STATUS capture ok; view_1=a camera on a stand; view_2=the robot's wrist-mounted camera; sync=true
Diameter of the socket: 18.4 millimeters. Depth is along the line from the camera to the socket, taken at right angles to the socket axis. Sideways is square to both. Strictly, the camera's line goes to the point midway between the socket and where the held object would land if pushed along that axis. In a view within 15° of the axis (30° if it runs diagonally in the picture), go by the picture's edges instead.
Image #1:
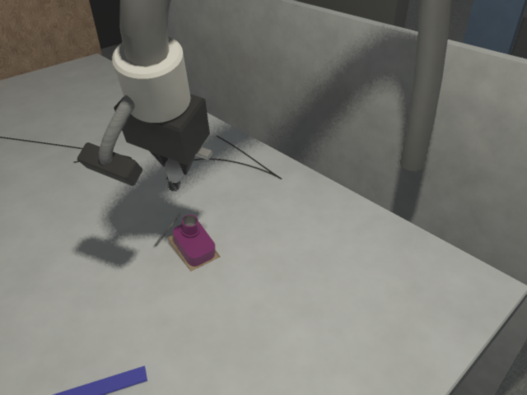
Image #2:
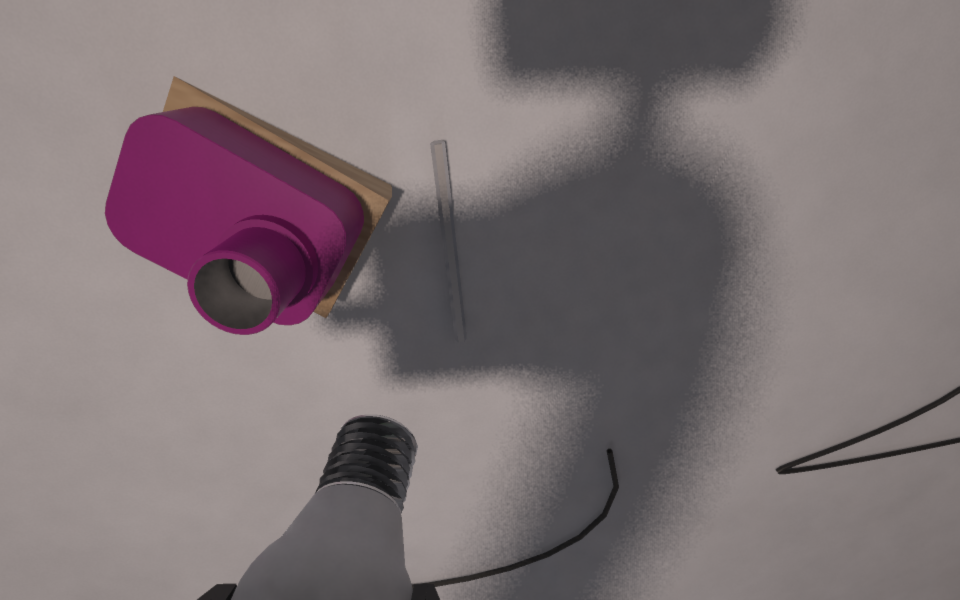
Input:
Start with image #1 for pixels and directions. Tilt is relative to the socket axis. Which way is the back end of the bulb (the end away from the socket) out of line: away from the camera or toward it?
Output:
Away from the camera

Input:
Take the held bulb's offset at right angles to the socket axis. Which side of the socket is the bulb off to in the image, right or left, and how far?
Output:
Left, 21 mm

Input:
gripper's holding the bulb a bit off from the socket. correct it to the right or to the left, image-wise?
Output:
to the right

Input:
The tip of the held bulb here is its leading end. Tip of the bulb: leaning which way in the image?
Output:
Left

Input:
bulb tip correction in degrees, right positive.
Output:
7

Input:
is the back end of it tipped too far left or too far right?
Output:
right

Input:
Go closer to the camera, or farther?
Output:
Closer.

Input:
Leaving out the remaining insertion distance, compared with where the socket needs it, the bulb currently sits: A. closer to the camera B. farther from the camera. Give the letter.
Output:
B

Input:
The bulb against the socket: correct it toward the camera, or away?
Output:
toward the camera
